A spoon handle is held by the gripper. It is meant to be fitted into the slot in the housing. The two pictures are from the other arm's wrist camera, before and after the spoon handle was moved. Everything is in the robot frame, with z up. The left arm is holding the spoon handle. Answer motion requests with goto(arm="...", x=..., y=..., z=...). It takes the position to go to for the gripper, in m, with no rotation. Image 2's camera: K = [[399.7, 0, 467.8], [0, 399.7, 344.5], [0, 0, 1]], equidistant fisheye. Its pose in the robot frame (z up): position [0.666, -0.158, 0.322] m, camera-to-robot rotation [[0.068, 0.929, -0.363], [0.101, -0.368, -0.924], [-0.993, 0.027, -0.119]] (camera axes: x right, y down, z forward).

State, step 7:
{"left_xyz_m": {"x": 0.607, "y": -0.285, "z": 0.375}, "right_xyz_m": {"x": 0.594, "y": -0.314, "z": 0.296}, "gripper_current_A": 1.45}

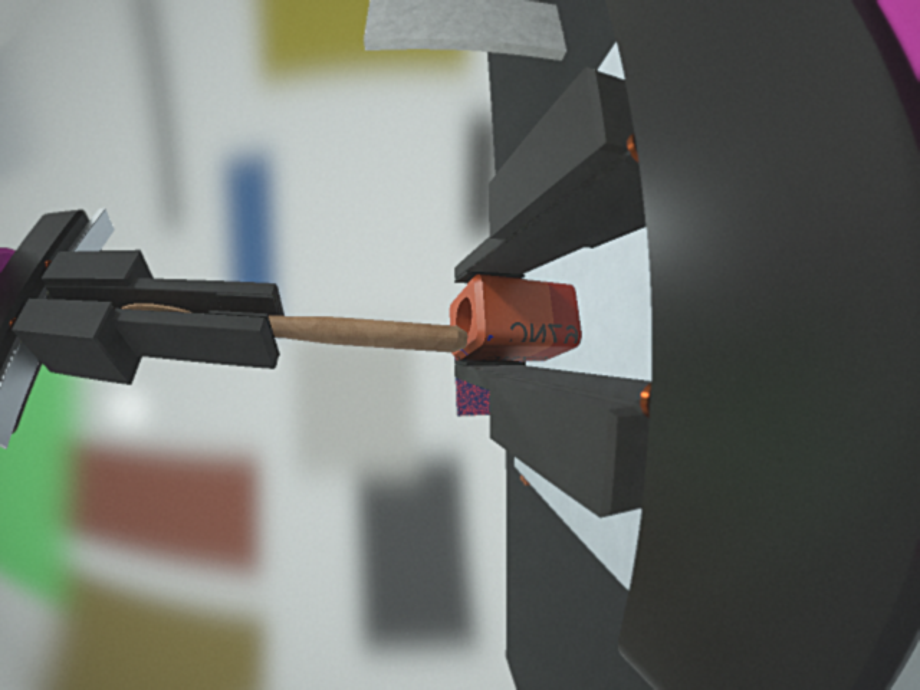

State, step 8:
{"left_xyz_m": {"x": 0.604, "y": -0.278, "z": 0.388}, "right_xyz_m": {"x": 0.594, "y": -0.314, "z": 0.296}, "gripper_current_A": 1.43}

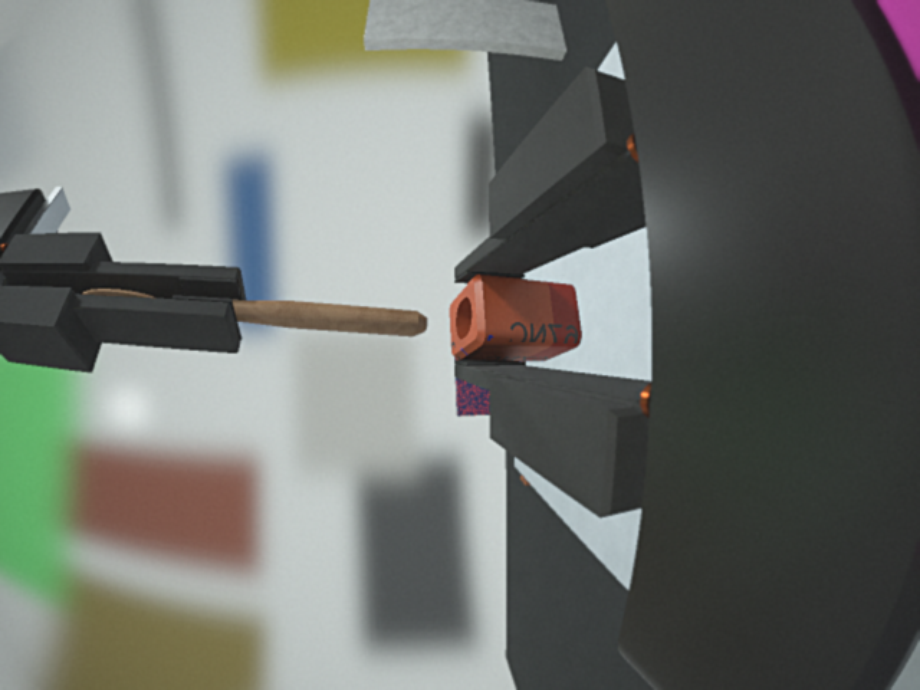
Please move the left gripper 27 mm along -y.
goto(arm="left", x=0.604, y=-0.305, z=0.388)
